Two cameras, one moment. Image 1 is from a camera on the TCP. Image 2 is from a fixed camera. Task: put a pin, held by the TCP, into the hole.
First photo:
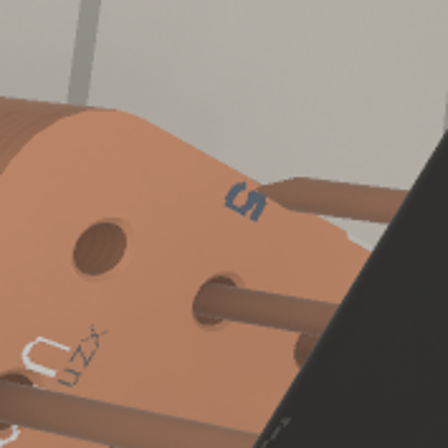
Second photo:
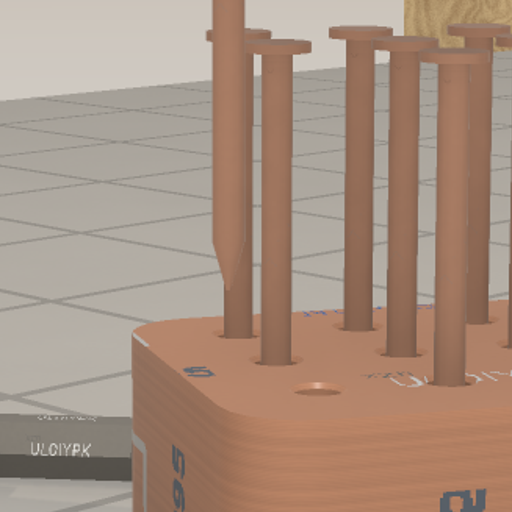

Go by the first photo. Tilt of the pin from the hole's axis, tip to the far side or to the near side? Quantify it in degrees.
0.0°
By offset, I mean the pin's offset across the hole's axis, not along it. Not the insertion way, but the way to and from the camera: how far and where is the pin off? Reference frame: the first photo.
5.1 mm too far from the camera
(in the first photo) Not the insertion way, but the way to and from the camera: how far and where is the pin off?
5.1 mm too far from the camera
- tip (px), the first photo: (258, 188)
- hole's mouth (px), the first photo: (104, 249)
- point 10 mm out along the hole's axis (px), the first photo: (185, 262)
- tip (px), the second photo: (228, 289)
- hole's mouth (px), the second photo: (318, 389)
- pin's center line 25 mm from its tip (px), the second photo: (228, 33)
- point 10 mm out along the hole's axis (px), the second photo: (318, 288)
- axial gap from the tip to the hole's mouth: 9.8 mm
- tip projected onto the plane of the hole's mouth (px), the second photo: (228, 387)
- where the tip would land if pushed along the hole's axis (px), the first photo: (181, 178)
